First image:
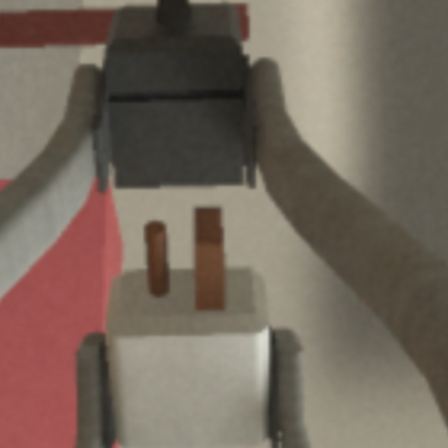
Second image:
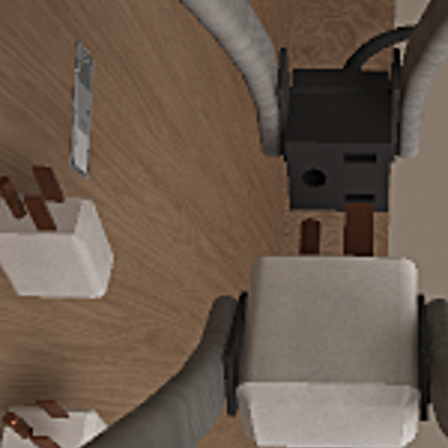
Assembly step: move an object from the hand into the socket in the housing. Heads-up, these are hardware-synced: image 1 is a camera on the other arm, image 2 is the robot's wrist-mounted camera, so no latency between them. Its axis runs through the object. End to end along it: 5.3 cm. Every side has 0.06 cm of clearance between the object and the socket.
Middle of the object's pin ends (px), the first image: [183, 224]
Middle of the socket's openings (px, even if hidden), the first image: [180, 159]
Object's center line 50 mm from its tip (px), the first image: [192, 408]
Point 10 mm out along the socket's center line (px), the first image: [182, 202]
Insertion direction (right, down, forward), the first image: [-0.04, -0.91, -0.41]
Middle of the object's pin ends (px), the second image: [336, 224]
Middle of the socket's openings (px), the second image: [338, 178]
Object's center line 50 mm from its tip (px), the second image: [328, 412]
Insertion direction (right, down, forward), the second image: [0.04, -0.80, 0.59]
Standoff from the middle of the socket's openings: 15.2 mm
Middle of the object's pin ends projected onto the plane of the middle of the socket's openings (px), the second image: [338, 178]
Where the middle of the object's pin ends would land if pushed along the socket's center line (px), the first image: [180, 159]
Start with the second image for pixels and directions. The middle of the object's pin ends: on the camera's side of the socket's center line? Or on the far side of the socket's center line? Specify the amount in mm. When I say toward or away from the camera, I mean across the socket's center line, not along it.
0.0 mm
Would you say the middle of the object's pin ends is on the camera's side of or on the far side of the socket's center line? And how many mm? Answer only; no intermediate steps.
0.0 mm
